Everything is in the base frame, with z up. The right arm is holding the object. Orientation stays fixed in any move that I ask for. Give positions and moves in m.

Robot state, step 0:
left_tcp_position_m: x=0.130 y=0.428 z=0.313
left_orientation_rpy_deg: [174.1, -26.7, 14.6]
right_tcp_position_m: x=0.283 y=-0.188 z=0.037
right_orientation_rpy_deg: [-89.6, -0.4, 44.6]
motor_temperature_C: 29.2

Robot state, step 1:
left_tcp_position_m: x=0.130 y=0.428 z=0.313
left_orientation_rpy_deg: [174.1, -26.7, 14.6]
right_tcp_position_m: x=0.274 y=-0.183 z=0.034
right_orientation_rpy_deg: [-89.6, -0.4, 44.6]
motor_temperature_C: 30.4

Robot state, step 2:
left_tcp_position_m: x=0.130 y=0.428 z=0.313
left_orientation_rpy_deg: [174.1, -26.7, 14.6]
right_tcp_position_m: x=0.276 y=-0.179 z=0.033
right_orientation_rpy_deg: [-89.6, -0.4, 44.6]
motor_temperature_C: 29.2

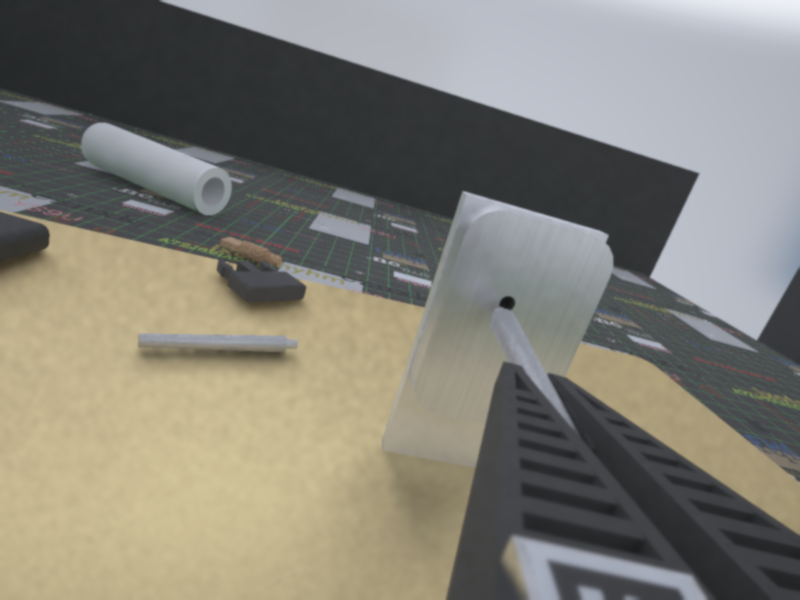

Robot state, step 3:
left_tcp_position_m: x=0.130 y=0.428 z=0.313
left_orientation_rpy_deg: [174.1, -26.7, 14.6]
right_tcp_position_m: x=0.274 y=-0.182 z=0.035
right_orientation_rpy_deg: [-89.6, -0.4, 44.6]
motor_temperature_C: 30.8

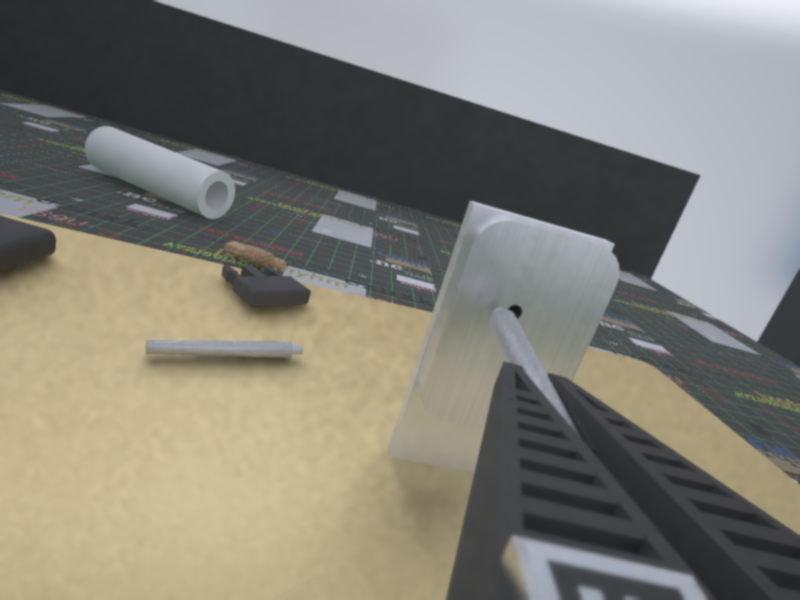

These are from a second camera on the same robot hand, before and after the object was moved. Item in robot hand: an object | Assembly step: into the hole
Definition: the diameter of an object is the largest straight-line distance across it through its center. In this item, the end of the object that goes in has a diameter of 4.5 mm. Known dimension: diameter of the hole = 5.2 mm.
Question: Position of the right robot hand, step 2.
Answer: x=0.276 y=-0.179 z=0.033
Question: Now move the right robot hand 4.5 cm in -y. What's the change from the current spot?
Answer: x=0.000 y=-0.045 z=0.000
